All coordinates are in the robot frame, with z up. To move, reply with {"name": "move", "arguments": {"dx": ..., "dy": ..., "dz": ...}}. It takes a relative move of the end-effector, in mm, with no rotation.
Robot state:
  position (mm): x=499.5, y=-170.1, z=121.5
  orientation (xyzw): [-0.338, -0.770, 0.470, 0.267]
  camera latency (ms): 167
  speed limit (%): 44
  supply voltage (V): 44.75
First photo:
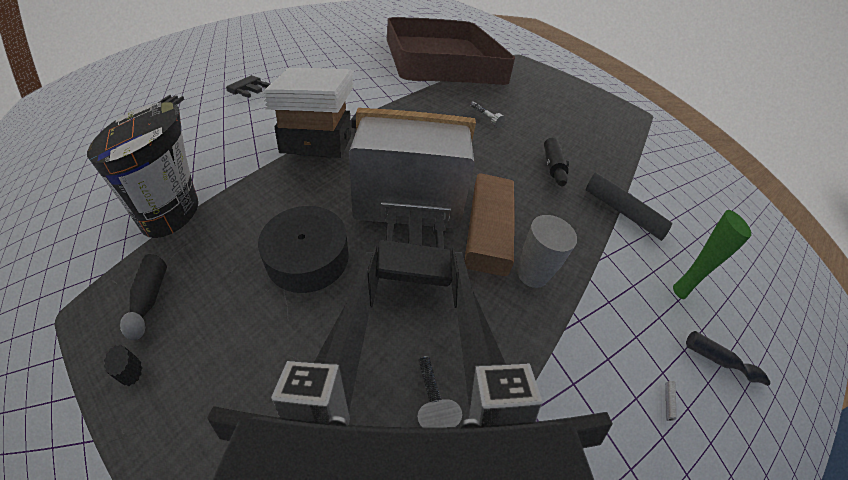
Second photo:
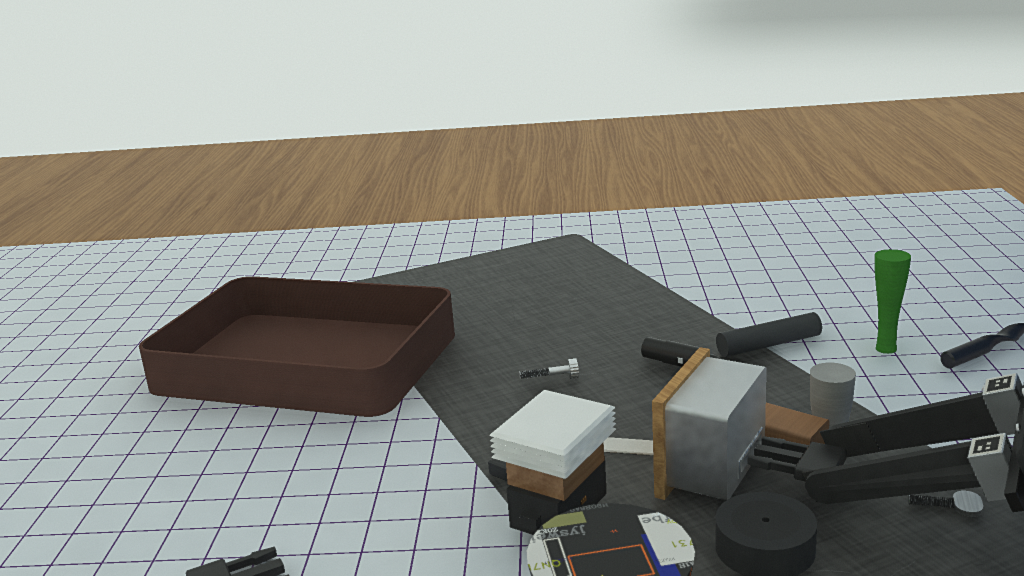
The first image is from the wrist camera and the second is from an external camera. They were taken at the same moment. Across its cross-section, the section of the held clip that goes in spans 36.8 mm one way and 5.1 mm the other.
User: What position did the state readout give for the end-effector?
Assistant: x=499.5, y=-170.1, z=121.5
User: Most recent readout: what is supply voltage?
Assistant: 44.75 V
